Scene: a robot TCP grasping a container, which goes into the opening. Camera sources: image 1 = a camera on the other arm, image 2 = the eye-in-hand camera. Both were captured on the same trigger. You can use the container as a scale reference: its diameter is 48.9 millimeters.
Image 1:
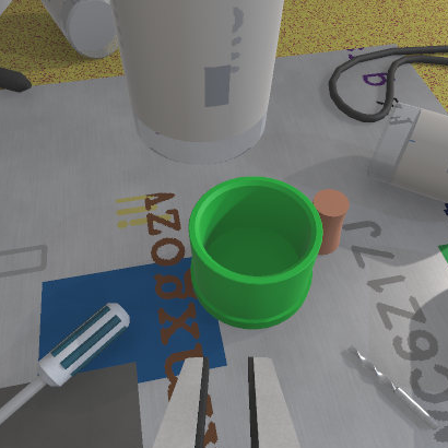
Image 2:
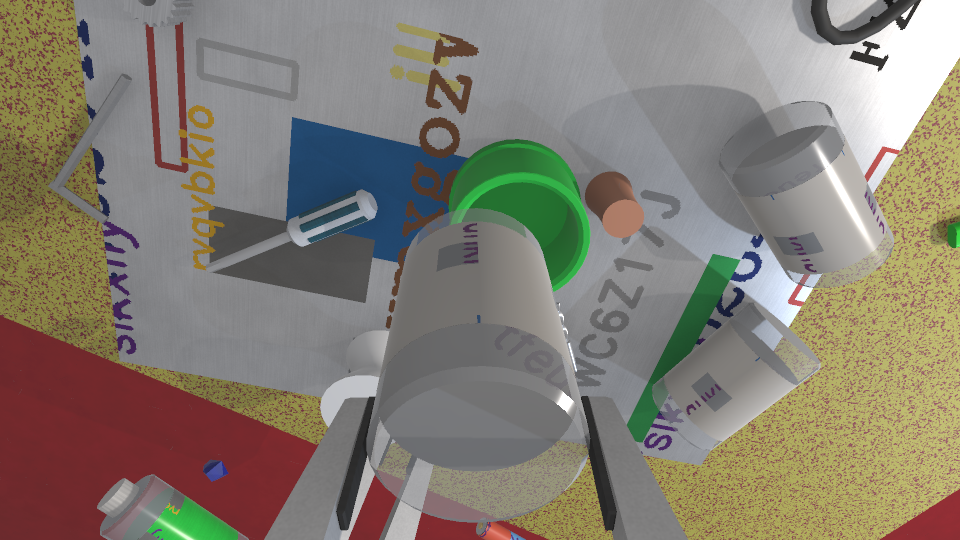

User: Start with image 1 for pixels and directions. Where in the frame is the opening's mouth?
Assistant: (255, 225)
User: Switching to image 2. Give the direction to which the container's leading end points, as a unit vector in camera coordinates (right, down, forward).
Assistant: [-0.02, -0.51, 0.86]
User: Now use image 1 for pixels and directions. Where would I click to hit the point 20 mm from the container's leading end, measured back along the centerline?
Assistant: (199, 72)
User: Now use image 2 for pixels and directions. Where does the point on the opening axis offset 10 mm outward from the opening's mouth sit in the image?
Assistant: (520, 251)
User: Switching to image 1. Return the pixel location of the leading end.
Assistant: (200, 120)
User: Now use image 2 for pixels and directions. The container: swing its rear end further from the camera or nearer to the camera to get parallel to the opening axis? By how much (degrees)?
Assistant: 2 deg nearer
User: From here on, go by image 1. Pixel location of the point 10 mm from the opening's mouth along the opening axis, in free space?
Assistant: (256, 212)
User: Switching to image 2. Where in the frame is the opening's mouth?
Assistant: (518, 241)
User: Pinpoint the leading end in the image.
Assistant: (474, 270)
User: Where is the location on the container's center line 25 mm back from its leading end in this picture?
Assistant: (475, 311)
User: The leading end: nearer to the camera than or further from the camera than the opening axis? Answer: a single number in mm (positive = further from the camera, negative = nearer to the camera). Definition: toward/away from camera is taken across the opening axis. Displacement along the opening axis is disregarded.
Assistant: -17
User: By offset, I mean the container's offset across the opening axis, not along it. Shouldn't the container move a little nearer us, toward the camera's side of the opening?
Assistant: No
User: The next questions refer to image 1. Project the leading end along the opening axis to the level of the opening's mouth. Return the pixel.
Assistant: (206, 214)
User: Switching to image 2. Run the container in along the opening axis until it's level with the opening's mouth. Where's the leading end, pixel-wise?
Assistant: (477, 209)
